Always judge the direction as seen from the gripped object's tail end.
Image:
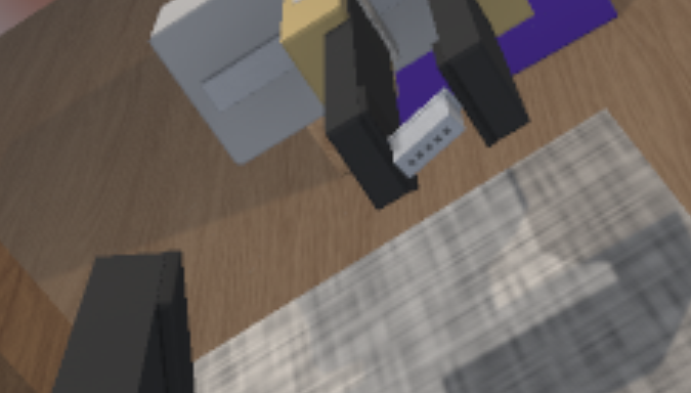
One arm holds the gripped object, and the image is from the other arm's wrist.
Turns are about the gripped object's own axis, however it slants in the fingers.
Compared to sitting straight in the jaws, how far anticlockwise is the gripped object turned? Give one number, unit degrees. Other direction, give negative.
-12
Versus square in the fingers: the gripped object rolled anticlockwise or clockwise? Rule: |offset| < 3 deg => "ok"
clockwise
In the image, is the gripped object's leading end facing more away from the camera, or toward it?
toward
